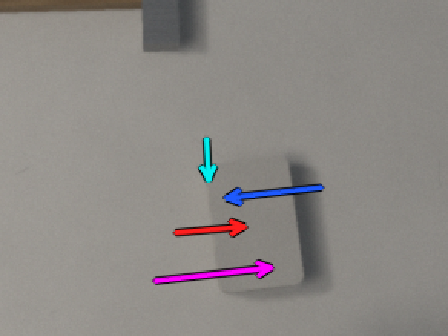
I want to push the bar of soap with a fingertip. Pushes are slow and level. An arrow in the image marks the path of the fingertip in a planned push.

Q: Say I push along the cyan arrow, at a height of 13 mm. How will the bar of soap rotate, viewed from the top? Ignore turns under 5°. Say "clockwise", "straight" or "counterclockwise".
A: counterclockwise
